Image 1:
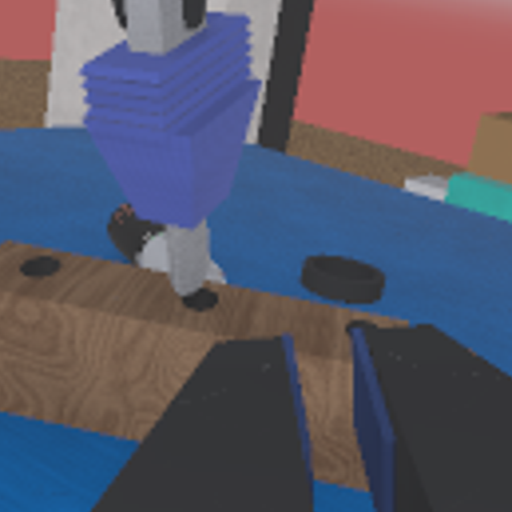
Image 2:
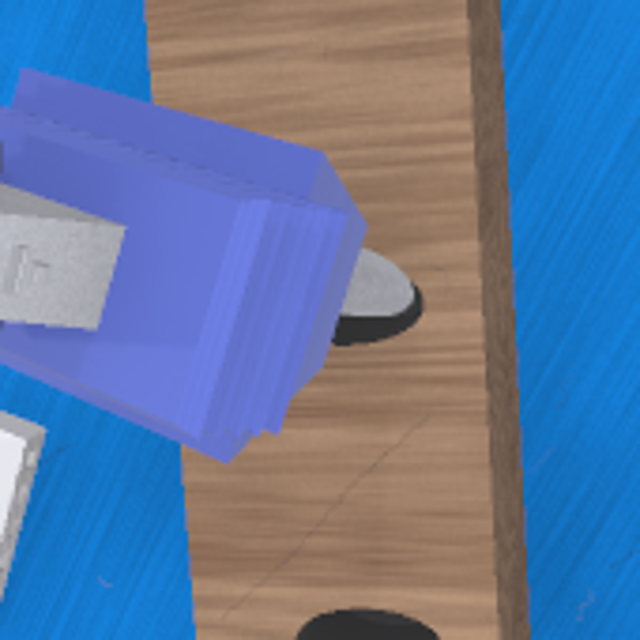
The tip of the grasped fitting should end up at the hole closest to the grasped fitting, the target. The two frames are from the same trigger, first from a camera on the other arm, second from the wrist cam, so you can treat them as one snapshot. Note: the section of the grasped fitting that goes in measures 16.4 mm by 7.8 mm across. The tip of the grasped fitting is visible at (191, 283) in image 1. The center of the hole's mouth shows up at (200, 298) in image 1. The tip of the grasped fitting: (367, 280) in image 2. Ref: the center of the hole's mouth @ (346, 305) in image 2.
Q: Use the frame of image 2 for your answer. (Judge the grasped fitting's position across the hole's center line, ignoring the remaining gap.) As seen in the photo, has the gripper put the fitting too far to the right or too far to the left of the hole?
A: It has put it too far to the right.
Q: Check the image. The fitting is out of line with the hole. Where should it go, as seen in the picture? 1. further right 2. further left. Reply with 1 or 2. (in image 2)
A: 2
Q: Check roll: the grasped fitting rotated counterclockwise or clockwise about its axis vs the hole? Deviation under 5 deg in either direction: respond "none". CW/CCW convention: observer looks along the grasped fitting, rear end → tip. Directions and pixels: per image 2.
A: Clockwise
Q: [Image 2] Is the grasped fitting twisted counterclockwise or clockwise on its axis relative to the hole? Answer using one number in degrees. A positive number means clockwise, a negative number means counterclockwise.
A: 19
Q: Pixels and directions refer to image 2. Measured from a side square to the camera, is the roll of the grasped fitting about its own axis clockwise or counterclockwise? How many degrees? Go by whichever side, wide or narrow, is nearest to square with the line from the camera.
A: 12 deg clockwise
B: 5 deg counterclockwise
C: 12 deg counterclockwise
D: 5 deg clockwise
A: A
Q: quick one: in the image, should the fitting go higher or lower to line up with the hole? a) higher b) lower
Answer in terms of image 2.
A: b
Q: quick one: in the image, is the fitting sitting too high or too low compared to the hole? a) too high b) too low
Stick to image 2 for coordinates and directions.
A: a
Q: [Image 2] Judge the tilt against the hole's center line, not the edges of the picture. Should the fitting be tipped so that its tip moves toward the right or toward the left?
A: Its tip should move toward the left.
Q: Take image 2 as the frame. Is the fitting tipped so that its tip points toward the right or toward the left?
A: Its tip points toward the right.
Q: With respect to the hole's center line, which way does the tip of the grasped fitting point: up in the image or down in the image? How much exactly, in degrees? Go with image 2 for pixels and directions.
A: Down, 9 deg
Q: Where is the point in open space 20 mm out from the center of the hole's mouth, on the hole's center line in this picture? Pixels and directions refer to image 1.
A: (212, 226)
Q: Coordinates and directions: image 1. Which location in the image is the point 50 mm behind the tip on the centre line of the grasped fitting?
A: (175, 105)
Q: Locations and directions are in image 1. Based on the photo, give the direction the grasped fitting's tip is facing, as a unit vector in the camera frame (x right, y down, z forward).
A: [0.07, 0.83, 0.55]
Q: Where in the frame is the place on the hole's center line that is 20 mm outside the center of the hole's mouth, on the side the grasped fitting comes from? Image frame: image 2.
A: (309, 331)
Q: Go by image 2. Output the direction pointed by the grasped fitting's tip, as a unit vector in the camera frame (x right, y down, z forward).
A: [0.66, 0.00, 0.75]
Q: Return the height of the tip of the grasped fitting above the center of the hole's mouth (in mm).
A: 3 mm
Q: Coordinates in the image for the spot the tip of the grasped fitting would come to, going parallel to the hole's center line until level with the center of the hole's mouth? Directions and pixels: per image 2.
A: (371, 277)
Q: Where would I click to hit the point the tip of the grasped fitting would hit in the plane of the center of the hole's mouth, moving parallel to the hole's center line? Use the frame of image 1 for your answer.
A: (189, 292)
